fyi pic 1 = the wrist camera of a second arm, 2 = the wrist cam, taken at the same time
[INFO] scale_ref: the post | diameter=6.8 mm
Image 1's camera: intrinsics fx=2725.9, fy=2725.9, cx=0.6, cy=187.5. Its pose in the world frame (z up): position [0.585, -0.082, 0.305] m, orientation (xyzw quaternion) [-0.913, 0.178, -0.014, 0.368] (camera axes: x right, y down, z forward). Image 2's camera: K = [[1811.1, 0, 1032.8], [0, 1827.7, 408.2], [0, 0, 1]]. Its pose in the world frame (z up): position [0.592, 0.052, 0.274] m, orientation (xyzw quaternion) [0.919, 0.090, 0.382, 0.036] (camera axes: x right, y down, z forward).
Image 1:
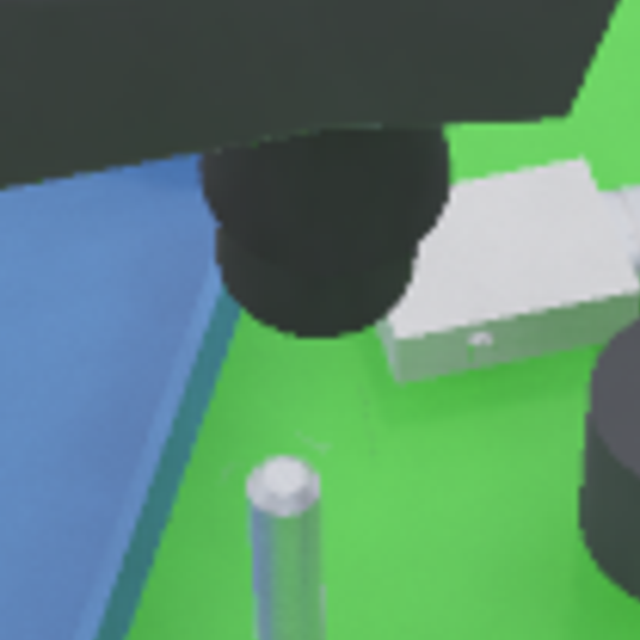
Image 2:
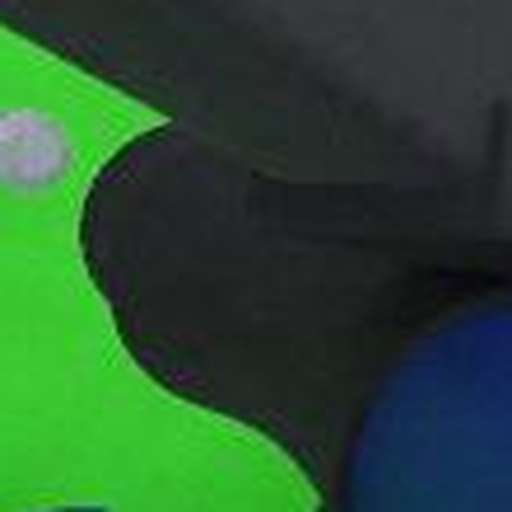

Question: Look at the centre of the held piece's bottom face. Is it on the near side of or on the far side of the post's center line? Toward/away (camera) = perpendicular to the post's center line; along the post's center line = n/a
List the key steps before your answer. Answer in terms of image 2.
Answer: Image 2: leading end at [200, 228], post at [35, 152]
Image 1: leading end at [315, 254], post at [283, 476]
Let g be the gap along the axis, d the offset away from image 2's camera, and s the offset downward in image 2
s ≈ 4.0 mm
In image 2 it looks 10.8 mm out along the axis: 0.27 g + 0.96 d - 0.04 s = 10.8
In image 1 it looks 17.9 mm out along the axis: 0.6 g + 0.35 d - 0.72 s = 17.9
Solving: g = 33.5 mm, d = 2.0 mm
Answer: Far side
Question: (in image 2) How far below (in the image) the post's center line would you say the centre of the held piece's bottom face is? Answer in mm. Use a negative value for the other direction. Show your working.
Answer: Leading end at [200, 228], post at [35, 152]
Gap along the axis ≈ 33.8 mm
Pushed straight on, it lands at [53, 203]
Its miss has a component of 47.8 px toward the bottom of the picture
Scale that way ≈ 11.84 px/mm
Offset = 47.8 / 11.84 = 4.0 mm
Answer: 4.0
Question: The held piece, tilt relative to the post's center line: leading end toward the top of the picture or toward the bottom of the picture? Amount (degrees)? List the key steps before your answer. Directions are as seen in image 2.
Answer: Leading end at [200, 228]
30 mm back along its center line: [364, 350]
If it were straight, that would be at [383, 261]
The difference has a component of 90.9 px toward the bottom of the picture
At about 16.51 px/mm, that's 90.9 / 16.51 = 5.5 mm
Its tail end leans asin(5.5 / 30) = 11° that way, so its leading end points toward the top of the picture
Answer: Up, 11°
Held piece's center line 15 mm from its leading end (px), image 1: [326, 152]
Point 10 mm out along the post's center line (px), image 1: [280, 409]
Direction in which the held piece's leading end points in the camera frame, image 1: [0.04, 0.54, 0.84]
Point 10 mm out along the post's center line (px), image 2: [72, 156]
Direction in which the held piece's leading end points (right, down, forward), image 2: [-0.65, -0.31, 0.69]
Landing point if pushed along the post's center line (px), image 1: [323, 500]
